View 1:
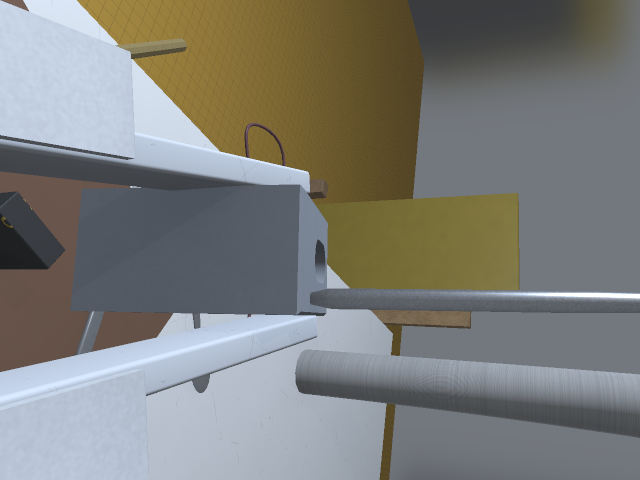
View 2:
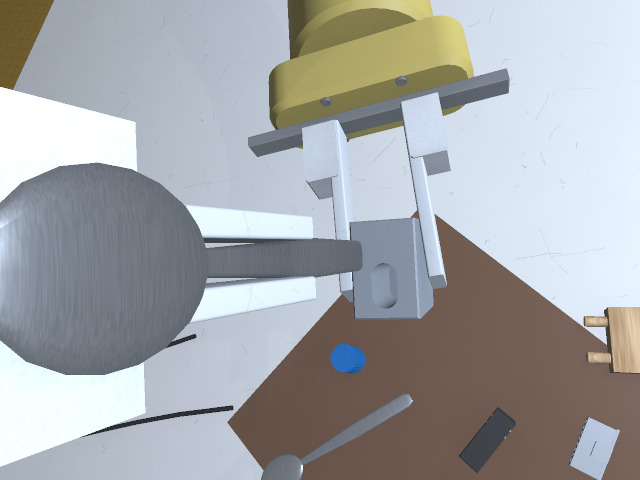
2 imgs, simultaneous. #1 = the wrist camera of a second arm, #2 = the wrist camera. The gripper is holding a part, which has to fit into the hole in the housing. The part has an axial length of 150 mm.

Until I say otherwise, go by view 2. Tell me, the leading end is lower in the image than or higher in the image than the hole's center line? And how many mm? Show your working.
Leading end at (359, 255), hole at (384, 285)
Gap along the axis ≈ 0.2 mm
Pushed straight in, it lands at (359, 255)
Its miss has a component of 29.9 px toward the top of the picture
Scale that way ≈ 2.64 px/mm
Offset = 29.9 / 2.64 = 11.3 mm
Answer: 11.3 mm higher

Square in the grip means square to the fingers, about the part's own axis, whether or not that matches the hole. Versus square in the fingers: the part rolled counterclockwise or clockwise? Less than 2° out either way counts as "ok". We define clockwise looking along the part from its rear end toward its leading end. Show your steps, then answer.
Across its leading end, its midline runs from (358, 246) to (359, 264)
Square in the fingers, that would run from (358, 246) to (359, 264)
So it's rolled about 0°
Answer: ok

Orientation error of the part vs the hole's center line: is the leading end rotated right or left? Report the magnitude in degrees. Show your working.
Leading end at (359, 255)
50 mm back along its center line: (315, 257)
If it were straight, that would be at (315, 257)
The difference has a component of 0.0 px right
At about 3.28 px/mm, that's 0.0 / 3.28 = 0.0 mm
Its rear end leans asin(0.0 / 50) = 0° that way
Answer: 0°

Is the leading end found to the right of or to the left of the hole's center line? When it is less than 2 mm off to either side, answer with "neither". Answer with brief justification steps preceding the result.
Leading end at (359, 255), hole at (384, 285)
Gap along the axis ≈ 0.2 mm
Pushed straight in, it lands at (359, 255)
Its miss has a component of 25.0 px left
Scale that way ≈ 2.58 px/mm
Offset = 25.0 / 2.58 = 9.7 mm
Answer: Left
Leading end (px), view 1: (312, 298)
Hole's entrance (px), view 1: (320, 262)
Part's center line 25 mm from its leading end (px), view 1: (432, 300)
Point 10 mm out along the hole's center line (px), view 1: (362, 262)
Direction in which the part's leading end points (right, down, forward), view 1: [-0.99, 0.00, 0.15]
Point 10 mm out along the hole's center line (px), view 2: (378, 287)
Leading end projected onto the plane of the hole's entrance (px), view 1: (311, 298)
